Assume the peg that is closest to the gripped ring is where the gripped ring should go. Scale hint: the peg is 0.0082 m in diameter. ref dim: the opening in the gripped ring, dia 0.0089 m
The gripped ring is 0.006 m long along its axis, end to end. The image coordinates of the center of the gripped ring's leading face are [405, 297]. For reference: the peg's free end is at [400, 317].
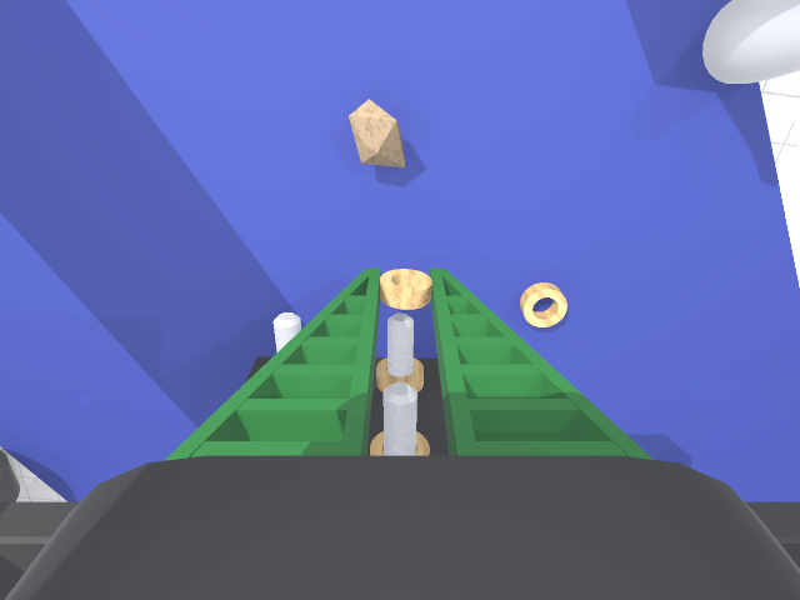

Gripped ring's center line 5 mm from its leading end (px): [406, 282]
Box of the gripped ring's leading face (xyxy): [379, 285, 430, 310]
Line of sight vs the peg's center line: 61°
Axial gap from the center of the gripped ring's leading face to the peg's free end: 6.7 mm
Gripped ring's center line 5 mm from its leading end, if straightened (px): [405, 282]
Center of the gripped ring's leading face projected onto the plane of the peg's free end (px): [404, 317]
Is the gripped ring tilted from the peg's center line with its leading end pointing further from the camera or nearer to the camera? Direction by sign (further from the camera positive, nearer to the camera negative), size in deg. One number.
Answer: +2
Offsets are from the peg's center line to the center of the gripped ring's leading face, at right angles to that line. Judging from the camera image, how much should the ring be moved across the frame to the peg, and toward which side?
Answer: 1.3 mm toward the left
